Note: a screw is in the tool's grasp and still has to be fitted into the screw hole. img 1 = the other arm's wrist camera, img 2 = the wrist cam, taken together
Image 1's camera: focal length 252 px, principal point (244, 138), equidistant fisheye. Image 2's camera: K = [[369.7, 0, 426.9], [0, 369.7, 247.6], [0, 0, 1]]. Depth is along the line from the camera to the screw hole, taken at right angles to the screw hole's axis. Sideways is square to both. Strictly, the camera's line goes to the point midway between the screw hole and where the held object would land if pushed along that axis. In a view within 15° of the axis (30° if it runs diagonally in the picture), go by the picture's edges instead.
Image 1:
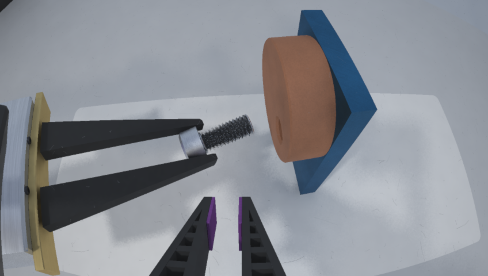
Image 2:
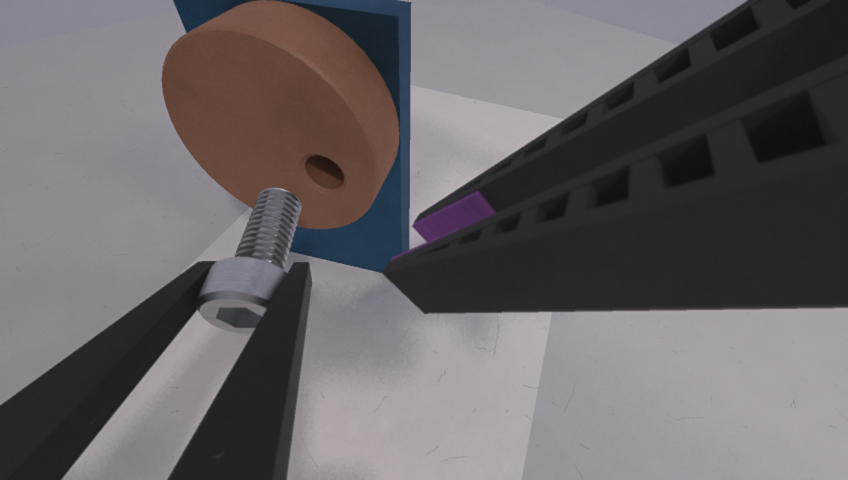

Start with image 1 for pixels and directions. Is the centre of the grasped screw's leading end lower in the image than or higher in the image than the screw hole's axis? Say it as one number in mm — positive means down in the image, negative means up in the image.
-7.0

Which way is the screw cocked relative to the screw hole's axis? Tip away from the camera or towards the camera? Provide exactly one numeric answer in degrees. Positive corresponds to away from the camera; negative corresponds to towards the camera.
+6.0

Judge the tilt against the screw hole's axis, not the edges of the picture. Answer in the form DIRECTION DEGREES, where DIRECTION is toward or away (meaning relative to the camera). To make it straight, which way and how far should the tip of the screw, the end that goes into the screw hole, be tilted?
toward 6.0

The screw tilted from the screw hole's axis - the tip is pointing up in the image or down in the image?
Up

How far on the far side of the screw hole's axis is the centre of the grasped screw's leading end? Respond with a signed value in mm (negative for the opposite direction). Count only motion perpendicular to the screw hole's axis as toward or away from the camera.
+3.8
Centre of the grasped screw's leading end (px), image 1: (249, 124)
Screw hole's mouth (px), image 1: (278, 130)
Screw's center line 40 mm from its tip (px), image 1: (196, 145)
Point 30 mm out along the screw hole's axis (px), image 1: (235, 136)
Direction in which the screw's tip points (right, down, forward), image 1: [0.92, -0.37, 0.14]
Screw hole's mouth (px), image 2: (322, 175)
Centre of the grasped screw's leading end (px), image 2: (280, 201)
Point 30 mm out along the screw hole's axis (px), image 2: (286, 226)
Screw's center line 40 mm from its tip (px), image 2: (249, 293)
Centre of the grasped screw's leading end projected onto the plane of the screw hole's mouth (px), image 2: (304, 171)
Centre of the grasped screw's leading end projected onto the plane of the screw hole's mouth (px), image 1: (276, 120)

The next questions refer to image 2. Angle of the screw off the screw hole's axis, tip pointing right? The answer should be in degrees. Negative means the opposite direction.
-13.0

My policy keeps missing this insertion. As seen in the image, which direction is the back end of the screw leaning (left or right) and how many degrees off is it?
Right, 13.0 degrees
